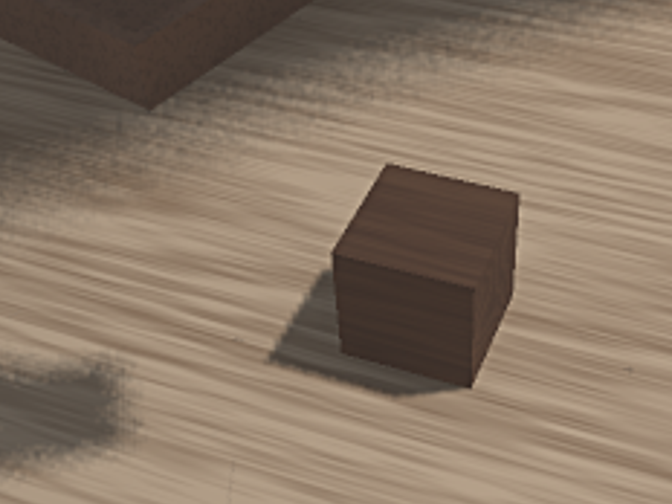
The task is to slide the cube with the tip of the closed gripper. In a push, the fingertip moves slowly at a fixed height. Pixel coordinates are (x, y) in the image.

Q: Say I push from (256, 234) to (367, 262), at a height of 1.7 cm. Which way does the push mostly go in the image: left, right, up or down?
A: right

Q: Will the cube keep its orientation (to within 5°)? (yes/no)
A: no
